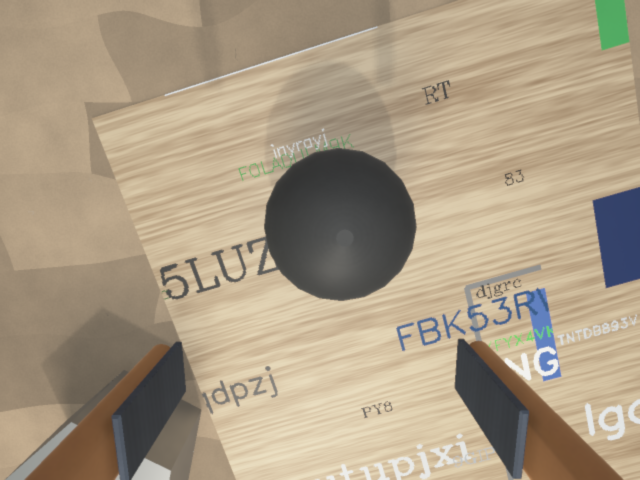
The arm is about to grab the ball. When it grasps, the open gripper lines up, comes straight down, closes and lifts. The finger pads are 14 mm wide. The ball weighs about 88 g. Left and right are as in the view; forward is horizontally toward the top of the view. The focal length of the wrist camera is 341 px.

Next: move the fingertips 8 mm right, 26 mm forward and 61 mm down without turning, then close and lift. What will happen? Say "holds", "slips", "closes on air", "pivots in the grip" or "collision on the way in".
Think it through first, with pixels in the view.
Open fingertips: [255, 230] and [422, 228]
Their height above the table: 40 mm
Way in: clear.
The fingers overlap it by 25 mm from their tips.
Width at the pads: 62 mm
Once gripped, the pads press on it about 10° from head-on.
Weight: about 88 g
Center of mass: [339, 225], 1 mm horizontally from the middle of where it's gripped
The pads can hold that.
Answer: holds

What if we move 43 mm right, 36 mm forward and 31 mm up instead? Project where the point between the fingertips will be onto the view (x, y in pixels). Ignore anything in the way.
[609, 257]

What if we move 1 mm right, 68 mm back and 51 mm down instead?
[321, 443]
